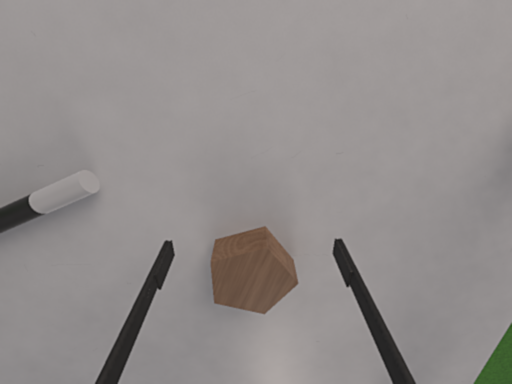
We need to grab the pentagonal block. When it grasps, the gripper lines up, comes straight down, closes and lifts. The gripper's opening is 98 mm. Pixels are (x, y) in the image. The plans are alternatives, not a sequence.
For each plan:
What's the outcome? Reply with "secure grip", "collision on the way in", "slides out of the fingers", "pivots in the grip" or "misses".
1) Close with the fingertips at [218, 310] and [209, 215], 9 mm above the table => secure grip
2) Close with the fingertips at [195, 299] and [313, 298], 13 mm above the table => slides out of the fingers
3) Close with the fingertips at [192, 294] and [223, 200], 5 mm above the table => slides out of the fingers
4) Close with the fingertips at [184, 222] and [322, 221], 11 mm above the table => misses
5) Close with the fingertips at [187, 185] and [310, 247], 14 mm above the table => misses
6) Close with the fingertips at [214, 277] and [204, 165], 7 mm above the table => collision on the way in
